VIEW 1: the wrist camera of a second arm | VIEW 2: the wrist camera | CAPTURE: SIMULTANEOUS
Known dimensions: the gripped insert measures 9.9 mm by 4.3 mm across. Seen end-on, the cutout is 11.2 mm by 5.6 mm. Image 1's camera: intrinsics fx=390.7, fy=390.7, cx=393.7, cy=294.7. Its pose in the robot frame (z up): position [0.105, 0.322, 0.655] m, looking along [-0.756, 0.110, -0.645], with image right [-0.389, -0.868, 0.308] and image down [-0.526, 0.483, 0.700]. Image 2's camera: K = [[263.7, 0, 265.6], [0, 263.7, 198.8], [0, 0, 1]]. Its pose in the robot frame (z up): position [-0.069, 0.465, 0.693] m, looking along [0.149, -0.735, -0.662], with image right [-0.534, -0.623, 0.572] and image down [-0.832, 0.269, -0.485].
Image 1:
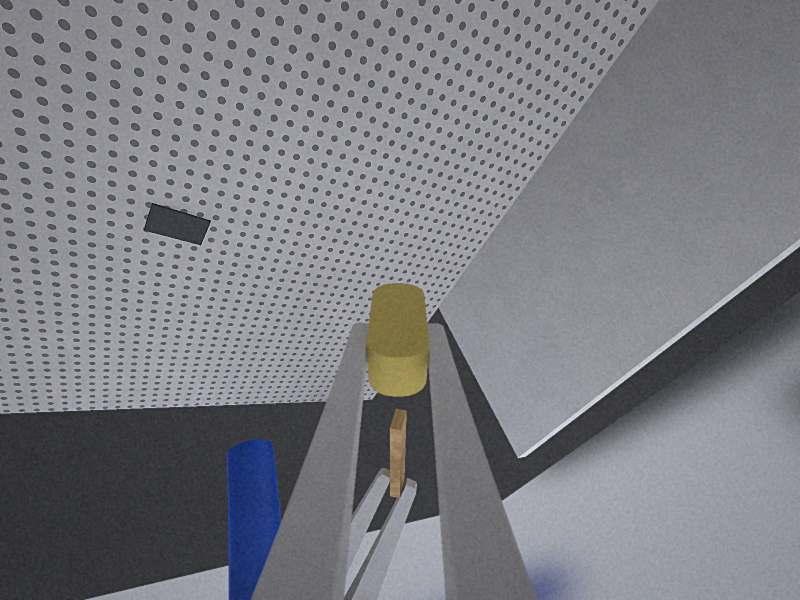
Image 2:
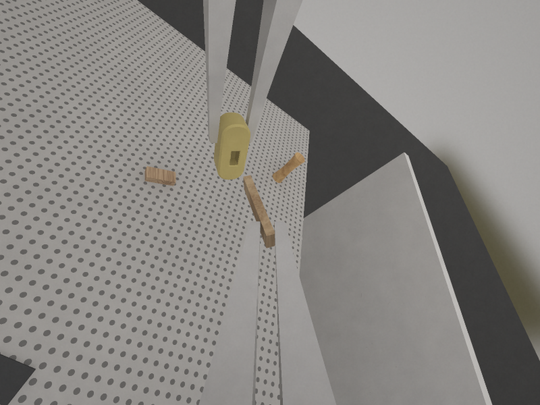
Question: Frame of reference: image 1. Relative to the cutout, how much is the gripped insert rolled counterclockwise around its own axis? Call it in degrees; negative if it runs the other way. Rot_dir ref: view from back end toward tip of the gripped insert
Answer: 12
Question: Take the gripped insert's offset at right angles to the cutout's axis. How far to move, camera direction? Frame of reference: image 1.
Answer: 5.2 mm away from the camera.
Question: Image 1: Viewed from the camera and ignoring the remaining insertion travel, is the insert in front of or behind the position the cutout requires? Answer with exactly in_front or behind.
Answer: in_front
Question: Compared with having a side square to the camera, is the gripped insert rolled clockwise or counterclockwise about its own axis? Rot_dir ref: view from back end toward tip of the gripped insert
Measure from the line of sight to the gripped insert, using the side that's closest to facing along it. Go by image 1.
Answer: counterclockwise
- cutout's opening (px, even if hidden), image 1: [400, 348]
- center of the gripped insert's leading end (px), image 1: [398, 419]
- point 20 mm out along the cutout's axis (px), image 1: [399, 390]
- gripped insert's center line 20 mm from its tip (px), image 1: [397, 453]
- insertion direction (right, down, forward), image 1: [0.00, -0.86, -0.51]
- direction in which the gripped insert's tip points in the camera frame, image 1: [0.00, -0.86, -0.51]
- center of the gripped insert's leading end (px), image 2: [247, 182]
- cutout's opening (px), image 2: [234, 158]
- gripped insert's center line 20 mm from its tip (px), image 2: [257, 207]
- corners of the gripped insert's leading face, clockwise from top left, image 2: [243, 176], [250, 175], [251, 187], [244, 189]
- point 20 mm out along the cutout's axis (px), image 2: [242, 178]
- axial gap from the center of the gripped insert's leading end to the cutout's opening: 29.8 mm
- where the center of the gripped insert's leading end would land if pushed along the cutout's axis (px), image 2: [235, 152]
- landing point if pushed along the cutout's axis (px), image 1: [399, 357]
